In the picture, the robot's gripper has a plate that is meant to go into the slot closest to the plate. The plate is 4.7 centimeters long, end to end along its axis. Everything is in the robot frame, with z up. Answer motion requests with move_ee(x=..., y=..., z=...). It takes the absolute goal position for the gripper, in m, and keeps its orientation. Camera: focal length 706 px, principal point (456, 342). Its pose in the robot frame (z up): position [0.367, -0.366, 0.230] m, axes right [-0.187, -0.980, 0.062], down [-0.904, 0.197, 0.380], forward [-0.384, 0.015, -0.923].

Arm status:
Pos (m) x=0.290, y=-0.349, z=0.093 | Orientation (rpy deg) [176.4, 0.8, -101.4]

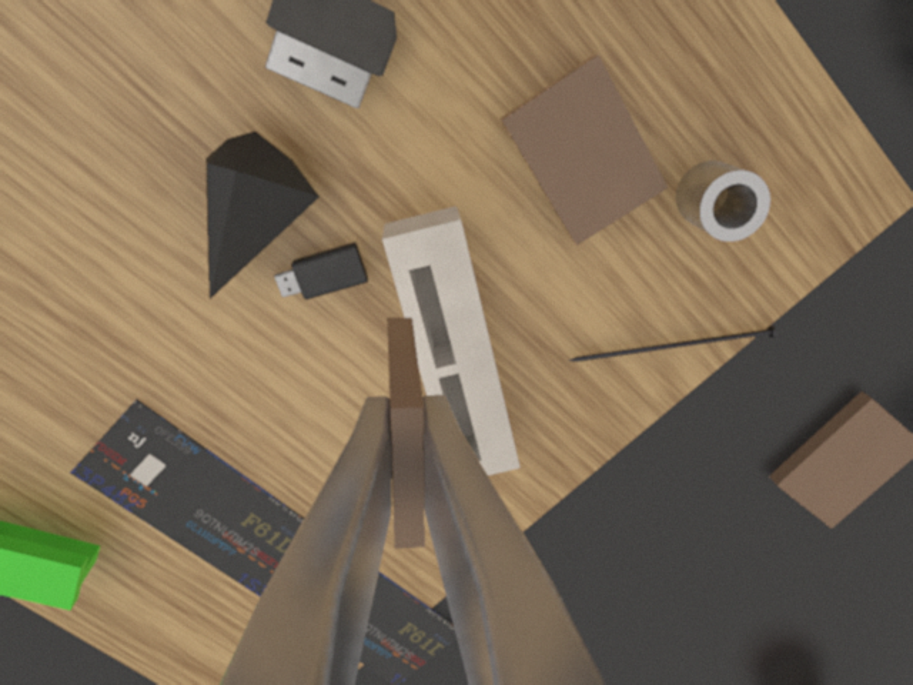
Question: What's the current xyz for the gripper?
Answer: x=0.290, y=-0.349, z=0.093
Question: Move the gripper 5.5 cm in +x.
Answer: move_ee(x=0.345, y=-0.349, z=0.093)
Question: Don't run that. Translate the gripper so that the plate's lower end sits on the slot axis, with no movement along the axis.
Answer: move_ee(x=0.289, y=-0.359, z=0.093)
